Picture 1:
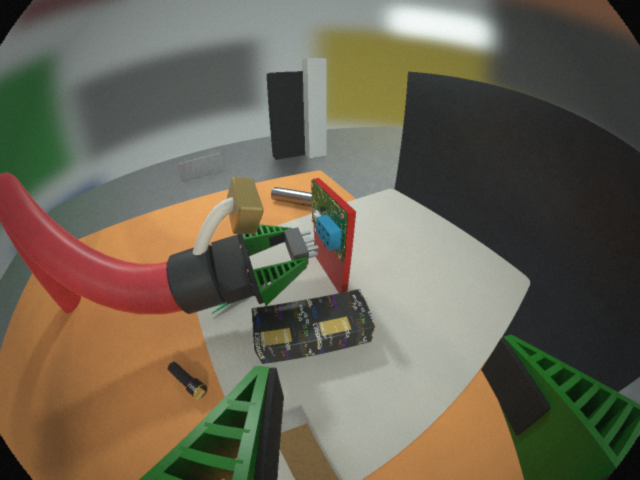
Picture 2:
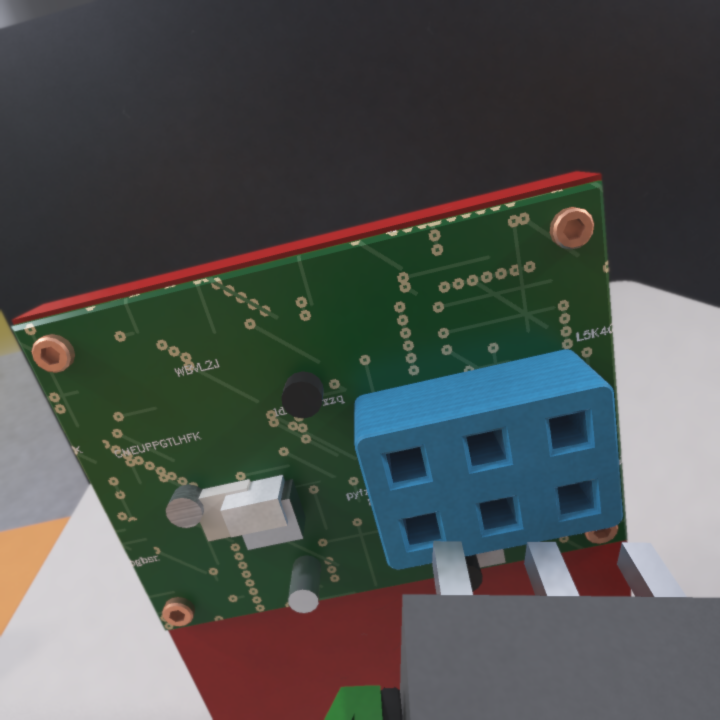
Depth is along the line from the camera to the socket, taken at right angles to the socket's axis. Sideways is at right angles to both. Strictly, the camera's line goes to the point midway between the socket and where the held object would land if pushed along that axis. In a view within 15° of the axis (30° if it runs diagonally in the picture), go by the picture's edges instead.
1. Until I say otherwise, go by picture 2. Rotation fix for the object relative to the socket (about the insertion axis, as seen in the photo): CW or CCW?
CCW
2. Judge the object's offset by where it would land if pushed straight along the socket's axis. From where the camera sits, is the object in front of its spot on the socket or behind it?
behind
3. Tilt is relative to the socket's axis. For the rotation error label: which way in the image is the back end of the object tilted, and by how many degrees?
Left, 3°
